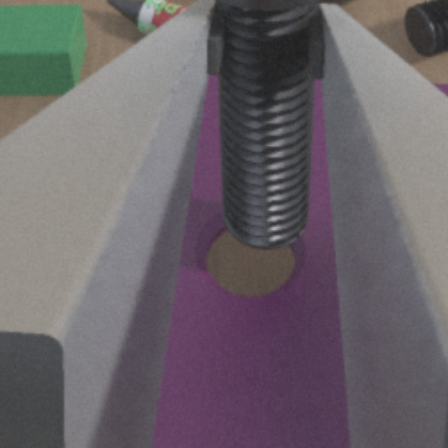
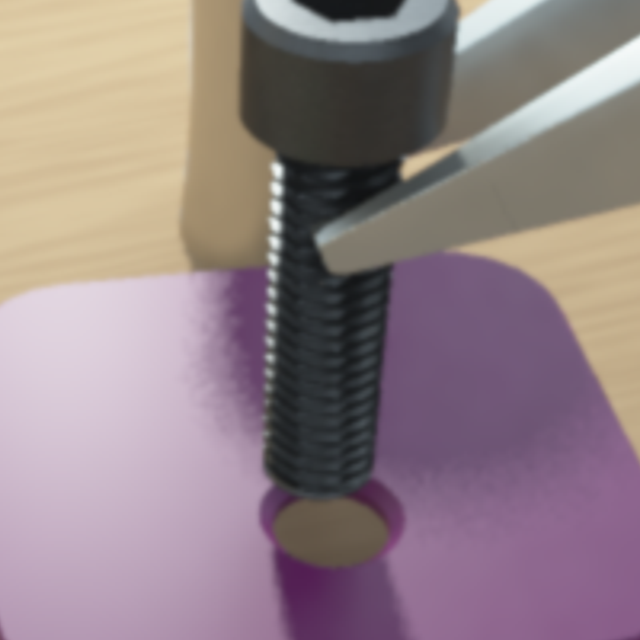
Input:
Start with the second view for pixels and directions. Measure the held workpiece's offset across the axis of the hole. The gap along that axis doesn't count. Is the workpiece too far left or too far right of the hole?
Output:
left
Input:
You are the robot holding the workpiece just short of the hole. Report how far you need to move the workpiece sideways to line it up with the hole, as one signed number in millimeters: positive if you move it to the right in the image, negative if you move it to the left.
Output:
+3 mm
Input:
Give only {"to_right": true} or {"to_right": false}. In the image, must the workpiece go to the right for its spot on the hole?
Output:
{"to_right": true}
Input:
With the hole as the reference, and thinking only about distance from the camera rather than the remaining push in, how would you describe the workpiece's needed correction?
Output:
Closer to the camera
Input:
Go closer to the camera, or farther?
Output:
Closer.
